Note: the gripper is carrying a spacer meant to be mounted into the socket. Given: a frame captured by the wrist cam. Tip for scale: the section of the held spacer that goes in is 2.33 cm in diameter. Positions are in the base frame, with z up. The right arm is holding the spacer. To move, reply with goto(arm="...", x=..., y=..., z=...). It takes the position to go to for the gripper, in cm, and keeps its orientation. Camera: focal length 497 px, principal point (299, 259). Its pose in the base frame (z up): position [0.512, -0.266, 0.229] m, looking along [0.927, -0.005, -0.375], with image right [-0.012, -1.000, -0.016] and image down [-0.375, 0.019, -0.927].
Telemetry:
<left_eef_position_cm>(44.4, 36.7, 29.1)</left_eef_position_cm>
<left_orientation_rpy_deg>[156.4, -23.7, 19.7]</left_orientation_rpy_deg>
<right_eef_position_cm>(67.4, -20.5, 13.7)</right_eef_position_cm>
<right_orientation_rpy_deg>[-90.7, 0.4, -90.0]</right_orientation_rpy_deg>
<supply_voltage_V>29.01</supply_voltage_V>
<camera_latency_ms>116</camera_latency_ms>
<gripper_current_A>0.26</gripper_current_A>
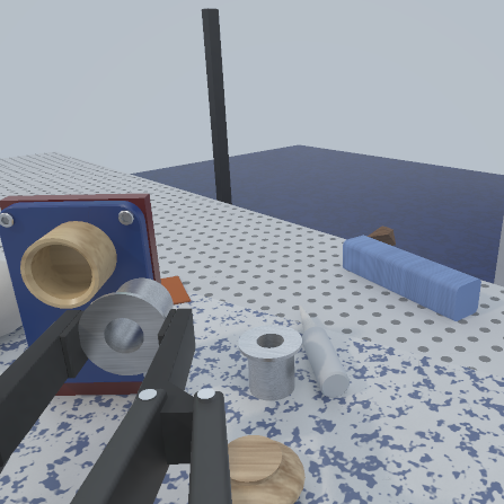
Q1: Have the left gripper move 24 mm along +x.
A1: goto(arm="left", x=46.8, y=36.7, z=29.1)
